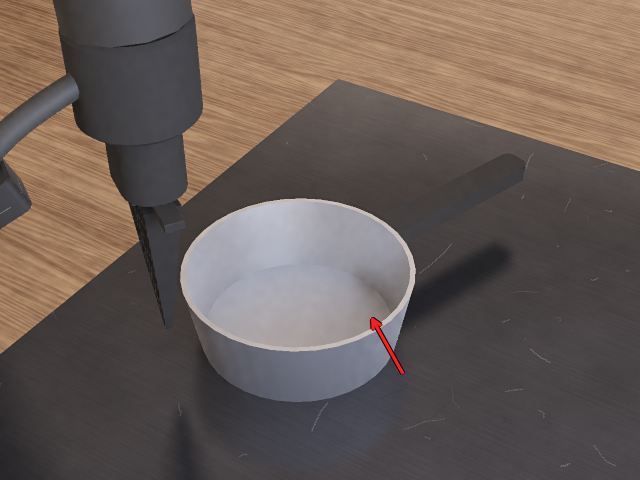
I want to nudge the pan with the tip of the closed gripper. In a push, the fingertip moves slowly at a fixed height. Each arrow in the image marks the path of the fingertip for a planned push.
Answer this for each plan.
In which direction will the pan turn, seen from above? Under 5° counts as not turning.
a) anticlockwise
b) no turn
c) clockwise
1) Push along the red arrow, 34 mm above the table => a
